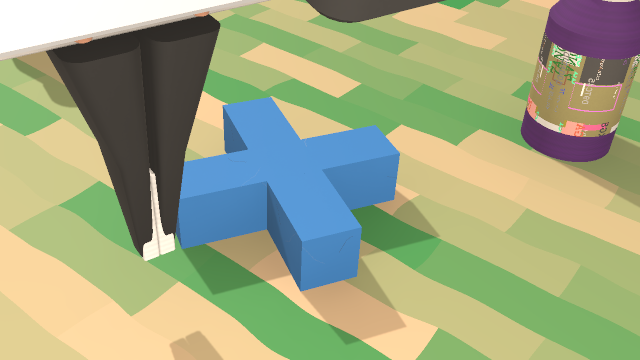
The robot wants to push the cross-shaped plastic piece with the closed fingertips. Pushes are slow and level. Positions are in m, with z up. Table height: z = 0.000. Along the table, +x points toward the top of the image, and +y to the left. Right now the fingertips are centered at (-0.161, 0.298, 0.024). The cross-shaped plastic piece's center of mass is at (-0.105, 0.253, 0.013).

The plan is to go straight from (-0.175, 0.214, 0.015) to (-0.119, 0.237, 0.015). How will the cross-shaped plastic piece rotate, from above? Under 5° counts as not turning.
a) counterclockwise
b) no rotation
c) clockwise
a
